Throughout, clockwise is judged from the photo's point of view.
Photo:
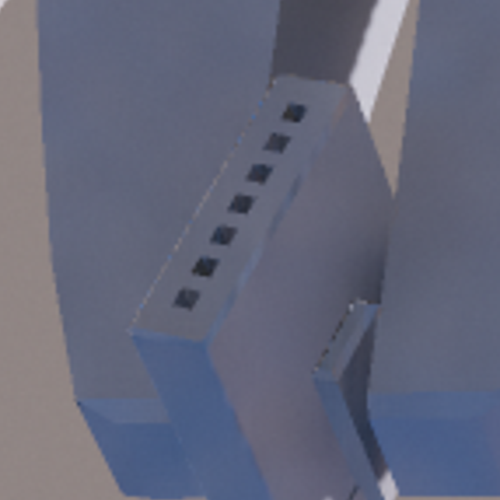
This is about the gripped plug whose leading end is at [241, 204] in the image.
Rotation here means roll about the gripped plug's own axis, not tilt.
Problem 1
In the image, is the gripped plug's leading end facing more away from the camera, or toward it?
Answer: Toward
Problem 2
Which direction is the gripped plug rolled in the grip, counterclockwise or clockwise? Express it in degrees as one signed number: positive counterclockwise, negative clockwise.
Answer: -16.2
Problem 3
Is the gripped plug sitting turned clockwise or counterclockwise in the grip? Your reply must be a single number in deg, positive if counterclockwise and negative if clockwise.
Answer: -16.2
